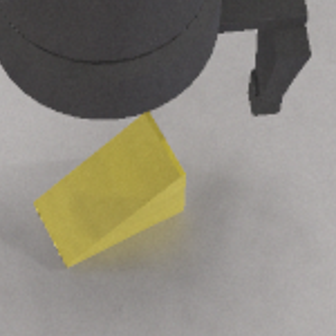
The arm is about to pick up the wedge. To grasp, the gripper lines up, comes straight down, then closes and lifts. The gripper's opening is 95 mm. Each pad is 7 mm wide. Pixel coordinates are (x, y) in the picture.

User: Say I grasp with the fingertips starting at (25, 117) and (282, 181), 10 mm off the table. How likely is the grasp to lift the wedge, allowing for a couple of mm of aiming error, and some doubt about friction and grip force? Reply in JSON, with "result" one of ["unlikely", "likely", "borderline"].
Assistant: {"result": "unlikely"}
